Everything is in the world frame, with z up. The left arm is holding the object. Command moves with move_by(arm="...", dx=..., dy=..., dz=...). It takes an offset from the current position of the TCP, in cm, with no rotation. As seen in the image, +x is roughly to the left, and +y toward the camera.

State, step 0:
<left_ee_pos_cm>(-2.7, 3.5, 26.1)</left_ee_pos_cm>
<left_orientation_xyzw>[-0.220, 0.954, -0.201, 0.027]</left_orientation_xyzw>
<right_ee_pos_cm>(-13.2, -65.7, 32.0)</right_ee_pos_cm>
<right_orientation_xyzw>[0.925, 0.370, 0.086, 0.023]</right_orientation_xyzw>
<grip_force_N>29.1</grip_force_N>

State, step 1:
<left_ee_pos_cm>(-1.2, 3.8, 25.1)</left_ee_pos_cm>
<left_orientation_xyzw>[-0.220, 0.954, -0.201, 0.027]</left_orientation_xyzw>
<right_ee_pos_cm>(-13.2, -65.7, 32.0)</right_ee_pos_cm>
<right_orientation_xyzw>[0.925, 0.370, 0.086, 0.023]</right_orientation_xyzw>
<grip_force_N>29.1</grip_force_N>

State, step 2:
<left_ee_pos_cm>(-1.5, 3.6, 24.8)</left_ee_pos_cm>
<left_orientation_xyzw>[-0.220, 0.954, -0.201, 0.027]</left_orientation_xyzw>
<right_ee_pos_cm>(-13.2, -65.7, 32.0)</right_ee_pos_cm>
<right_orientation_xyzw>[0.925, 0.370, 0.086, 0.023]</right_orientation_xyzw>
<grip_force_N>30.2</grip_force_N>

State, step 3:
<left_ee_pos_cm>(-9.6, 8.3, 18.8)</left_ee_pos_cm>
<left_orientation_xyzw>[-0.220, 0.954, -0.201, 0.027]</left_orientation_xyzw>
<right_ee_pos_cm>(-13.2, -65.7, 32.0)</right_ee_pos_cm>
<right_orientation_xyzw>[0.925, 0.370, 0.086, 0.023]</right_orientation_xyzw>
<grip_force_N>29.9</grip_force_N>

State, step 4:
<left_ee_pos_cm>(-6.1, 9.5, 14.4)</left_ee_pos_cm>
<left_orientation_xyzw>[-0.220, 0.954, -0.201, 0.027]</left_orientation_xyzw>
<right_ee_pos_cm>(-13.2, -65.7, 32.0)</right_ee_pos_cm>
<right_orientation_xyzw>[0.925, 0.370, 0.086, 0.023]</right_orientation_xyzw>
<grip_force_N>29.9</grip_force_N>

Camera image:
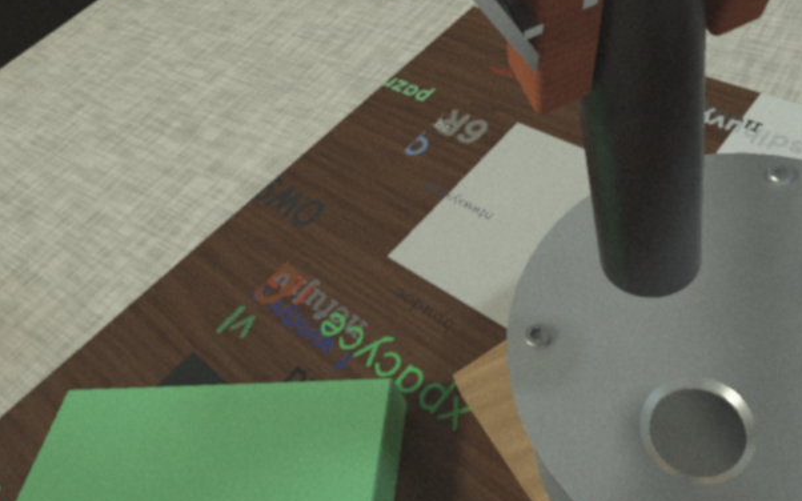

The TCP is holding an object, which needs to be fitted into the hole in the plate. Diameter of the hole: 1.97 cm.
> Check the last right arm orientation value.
[0.925, 0.370, 0.086, 0.023]
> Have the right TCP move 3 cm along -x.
move_by(arm="right", dx=-3.0, dy=0.0, dz=0.0)
